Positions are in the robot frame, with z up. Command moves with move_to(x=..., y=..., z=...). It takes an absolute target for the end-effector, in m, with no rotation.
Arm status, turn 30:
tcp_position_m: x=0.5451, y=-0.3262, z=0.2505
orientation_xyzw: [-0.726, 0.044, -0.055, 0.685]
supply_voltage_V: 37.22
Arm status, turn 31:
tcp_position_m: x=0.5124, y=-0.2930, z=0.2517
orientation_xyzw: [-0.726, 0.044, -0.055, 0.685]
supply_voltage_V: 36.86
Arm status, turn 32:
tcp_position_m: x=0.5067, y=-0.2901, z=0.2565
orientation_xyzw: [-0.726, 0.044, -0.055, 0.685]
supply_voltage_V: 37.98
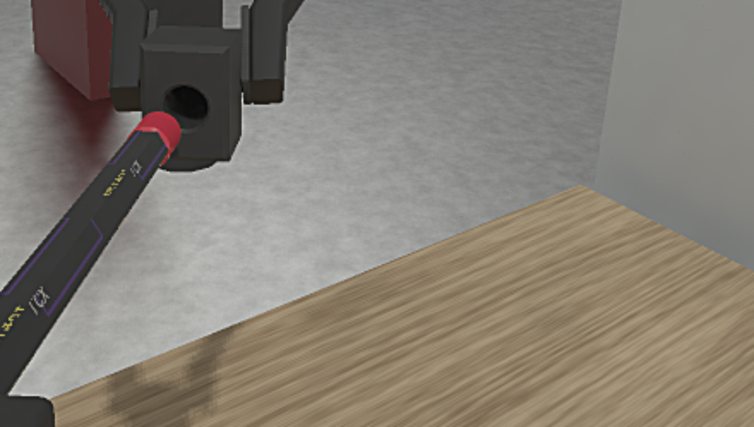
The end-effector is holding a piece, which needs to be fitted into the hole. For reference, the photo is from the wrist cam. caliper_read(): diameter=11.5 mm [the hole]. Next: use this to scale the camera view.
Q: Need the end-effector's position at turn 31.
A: x=0.5124, y=-0.2930, z=0.2517
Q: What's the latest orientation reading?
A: [-0.726, 0.044, -0.055, 0.685]
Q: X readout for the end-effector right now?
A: 0.5067 m
